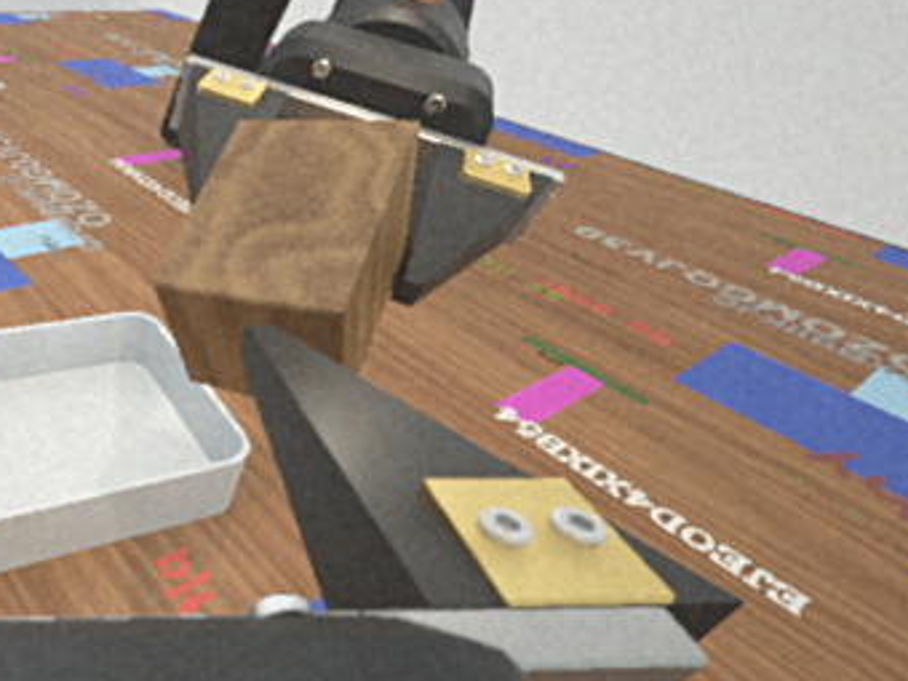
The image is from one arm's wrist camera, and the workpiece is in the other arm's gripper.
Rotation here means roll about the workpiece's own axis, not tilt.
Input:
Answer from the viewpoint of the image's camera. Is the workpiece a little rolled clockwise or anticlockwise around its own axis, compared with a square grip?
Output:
anticlockwise
